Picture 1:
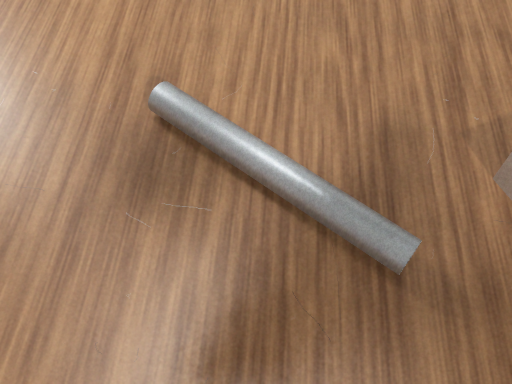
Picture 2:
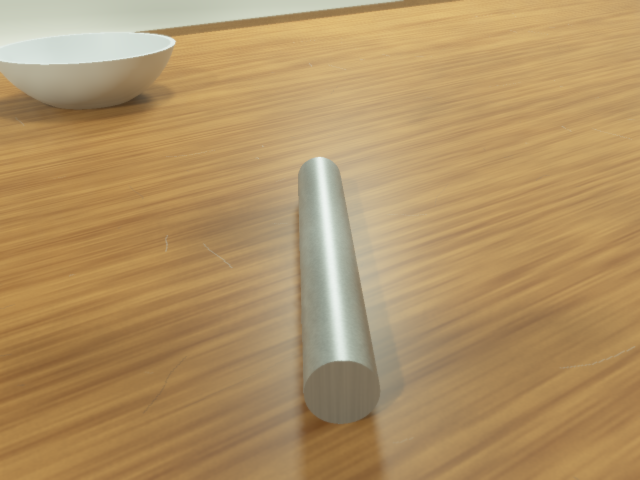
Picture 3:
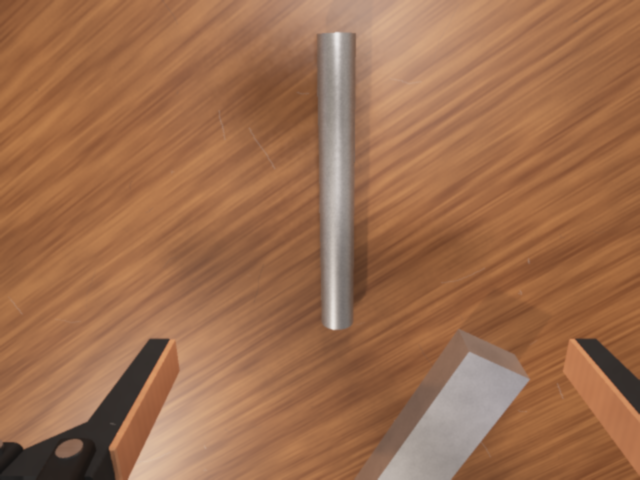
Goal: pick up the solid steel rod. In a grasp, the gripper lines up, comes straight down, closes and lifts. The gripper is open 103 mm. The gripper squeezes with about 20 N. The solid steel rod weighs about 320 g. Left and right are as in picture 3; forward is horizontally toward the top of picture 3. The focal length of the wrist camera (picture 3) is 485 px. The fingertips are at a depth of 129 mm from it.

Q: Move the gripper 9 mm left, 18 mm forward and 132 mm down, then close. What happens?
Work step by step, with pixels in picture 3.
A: Open fingertips: (232, 175) and (434, 174)
Their height above the table: 15 mm
Way in: clear.
The fingers overlap it by 3 mm from their tips.
They meet a corner or a slope.
That's too steep for friction to hold.
Answer: It slips out of the fingers as they lift.

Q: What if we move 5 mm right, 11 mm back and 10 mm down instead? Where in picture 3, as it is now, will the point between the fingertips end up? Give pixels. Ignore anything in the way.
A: (383, 366)

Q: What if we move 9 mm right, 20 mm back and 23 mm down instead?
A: (388, 365)
